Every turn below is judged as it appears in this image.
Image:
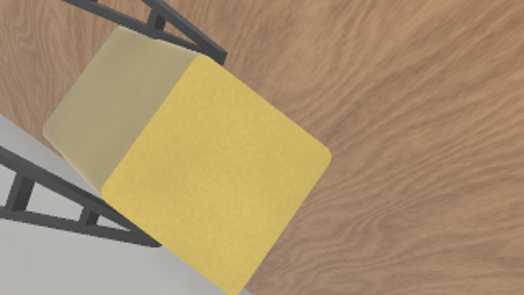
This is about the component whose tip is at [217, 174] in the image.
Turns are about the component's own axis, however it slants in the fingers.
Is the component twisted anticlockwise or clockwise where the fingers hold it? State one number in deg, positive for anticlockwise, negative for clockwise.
-19
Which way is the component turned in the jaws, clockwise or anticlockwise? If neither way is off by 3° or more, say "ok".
clockwise
